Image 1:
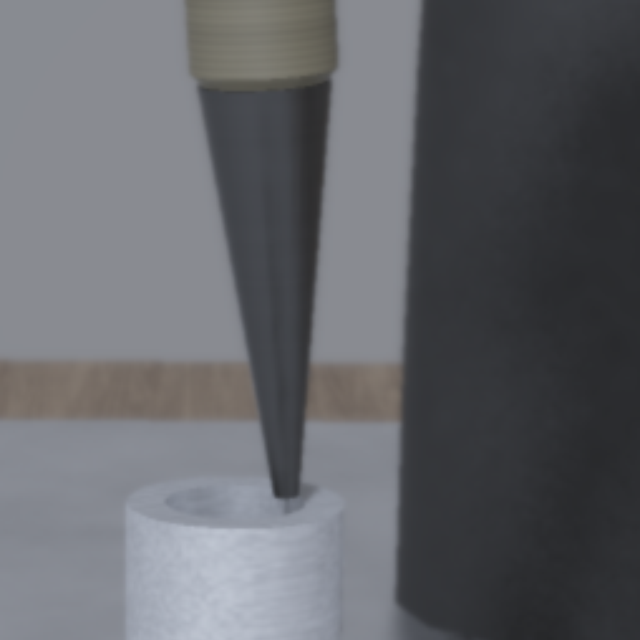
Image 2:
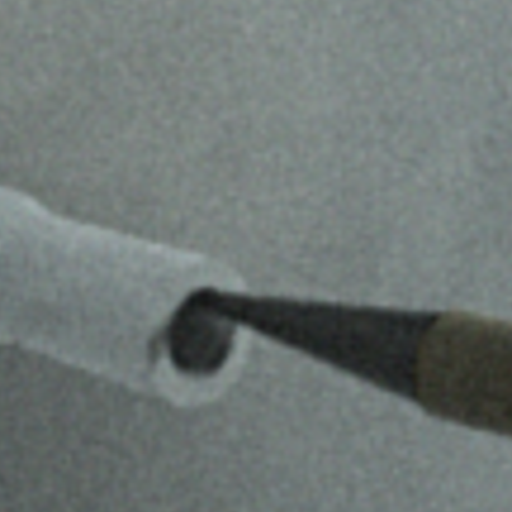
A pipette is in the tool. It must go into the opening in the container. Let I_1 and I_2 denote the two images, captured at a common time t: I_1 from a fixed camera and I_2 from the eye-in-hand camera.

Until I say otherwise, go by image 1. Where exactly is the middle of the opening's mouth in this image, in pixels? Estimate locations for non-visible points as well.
(235, 501)
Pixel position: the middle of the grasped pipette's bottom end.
(286, 495)
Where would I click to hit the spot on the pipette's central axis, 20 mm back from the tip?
(273, 255)
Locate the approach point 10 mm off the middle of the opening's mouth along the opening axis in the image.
(237, 383)
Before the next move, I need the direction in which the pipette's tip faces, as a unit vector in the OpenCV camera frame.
[0.05, 0.98, 0.19]
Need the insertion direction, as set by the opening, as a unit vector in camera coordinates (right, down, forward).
[-0.02, 0.99, 0.16]
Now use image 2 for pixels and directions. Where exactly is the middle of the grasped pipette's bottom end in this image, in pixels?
(203, 297)
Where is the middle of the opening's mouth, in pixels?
(202, 334)
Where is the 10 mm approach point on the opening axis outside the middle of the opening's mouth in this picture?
(260, 351)
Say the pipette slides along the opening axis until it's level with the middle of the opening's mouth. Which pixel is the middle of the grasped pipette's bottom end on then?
(196, 295)
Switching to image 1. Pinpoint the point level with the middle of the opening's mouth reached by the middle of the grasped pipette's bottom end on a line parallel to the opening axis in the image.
(286, 510)
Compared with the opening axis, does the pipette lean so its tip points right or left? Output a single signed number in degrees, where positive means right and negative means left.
4
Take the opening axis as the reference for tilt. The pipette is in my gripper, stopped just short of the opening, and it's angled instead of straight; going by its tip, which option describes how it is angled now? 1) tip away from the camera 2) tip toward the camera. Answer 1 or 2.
1
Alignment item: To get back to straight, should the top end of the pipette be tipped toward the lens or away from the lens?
The top end should be tipped 2° away from the lens.
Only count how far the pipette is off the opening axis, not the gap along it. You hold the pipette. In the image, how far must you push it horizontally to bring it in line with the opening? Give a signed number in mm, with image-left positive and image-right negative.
+4 mm
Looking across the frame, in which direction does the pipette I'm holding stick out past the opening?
To the right.
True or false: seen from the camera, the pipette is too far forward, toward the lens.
True
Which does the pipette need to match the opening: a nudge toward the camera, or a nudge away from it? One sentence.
It needs a nudge away from the camera.
